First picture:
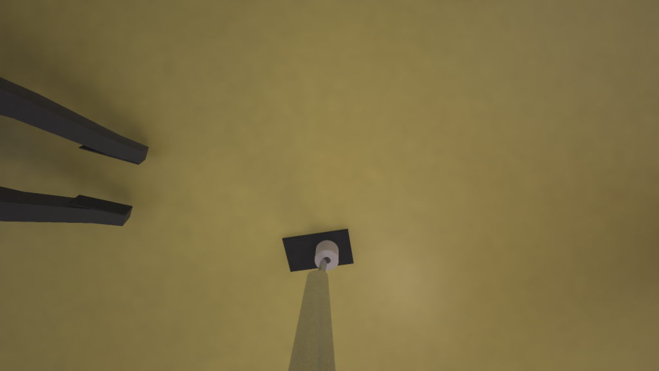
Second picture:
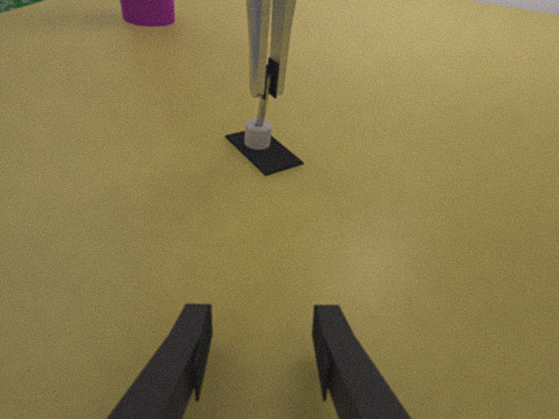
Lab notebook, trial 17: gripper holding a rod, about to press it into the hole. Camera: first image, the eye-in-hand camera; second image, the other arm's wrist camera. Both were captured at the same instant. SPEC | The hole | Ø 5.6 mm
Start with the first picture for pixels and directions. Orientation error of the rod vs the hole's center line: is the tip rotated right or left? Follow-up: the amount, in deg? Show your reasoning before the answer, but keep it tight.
Tip at [323, 260]
10 mm back along its center line: [322, 269]
If it were straight, that would be at [323, 269]
The difference has a component of 1.2 px left
At about 1.45 px/mm, that's 1.2 / 1.45 = 0.8 mm
Its back end leans asin(0.8 / 10) = 5° that way, so its tip points right
Answer: right, 5 deg
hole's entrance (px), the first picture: [326, 260]
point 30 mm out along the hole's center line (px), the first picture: [324, 289]
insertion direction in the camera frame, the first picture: [0.03, -0.30, 0.95]
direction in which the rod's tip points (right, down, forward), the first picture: [0.11, -0.34, 0.93]
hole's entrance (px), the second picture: [258, 124]
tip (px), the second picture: [259, 125]
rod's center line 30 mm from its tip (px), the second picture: [267, 82]
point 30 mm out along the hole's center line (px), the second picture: [262, 79]
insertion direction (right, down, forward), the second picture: [-0.11, 0.76, 0.65]
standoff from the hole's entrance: 0.3 mm
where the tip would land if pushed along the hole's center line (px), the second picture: [259, 125]
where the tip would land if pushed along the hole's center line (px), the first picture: [323, 260]
